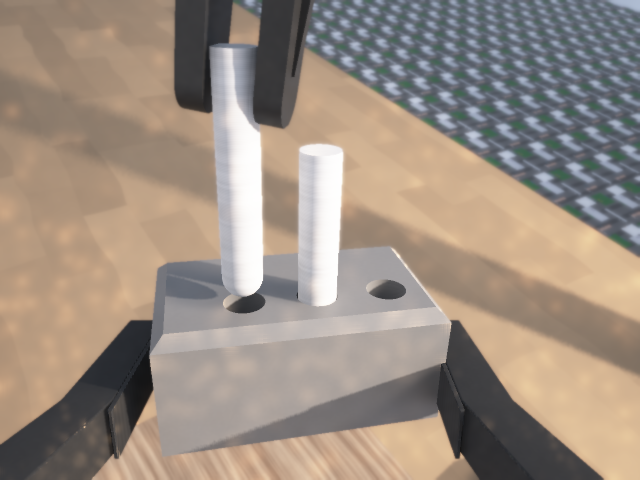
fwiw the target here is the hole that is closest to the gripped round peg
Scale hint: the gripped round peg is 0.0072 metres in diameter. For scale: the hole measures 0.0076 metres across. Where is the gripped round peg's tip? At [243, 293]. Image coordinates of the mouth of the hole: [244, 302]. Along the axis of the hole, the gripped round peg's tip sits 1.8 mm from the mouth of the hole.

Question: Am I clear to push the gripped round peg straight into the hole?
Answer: Yes. It's lined up and straight, so push it straight in.

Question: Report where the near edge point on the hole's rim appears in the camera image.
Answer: [244, 313]

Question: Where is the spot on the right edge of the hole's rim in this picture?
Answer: [265, 300]

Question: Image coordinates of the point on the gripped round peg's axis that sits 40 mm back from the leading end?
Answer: [234, 62]

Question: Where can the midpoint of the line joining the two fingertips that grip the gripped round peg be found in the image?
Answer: [235, 116]

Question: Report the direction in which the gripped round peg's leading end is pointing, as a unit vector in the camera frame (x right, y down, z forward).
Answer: [-0.03, 0.91, 0.42]

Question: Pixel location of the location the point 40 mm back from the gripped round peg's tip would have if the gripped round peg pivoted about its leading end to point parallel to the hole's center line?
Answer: [234, 62]

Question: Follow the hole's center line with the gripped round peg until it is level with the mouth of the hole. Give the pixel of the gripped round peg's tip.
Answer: [243, 302]
